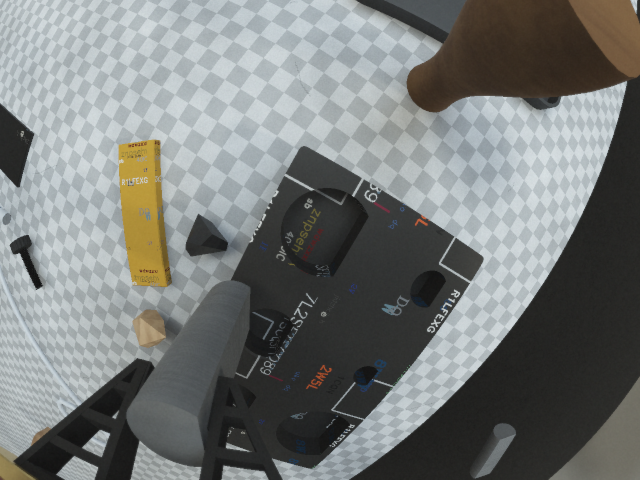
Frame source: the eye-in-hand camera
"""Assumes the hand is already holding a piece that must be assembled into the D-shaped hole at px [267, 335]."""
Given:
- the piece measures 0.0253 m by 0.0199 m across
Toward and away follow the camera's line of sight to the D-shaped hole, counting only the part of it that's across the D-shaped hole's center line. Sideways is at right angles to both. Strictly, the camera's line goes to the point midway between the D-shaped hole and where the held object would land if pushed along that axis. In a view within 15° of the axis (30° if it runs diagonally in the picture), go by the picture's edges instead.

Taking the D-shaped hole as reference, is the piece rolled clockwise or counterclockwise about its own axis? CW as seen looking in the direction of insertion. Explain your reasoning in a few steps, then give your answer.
Across its tip, its midline runs from (212,304) to (255,310)
Matched to the D-shaped hole, that would run from (213,296) to (253,317)
So it's rolled about 23° counterclockwise
Answer: counterclockwise
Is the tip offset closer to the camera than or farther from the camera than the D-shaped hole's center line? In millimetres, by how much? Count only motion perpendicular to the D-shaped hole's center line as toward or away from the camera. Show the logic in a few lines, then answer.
Tip at (233,307), D-shaped hole at (267,335)
Gap along the axis ≈ 12.4 mm
Pushed straight in, it lands at (239,295)
Its miss has a component of 28.6 px closer to the camera
Scale that way ≈ 1.75 px/mm
Offset = 28.6 / 1.75 = 16.3 mm
Answer: 16.3 mm closer
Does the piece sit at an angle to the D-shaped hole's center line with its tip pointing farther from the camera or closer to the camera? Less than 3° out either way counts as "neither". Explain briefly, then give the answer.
If it were straight, the piece would be seen about 30° from end-on
It's seen about 30° from end-on
Its back end leans 30 - 30 = 0°
Answer: neither
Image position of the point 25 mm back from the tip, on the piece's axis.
(219,337)
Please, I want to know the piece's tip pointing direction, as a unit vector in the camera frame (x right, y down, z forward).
[-0.05, -0.21, 0.98]
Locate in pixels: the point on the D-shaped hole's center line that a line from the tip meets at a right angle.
(264,349)
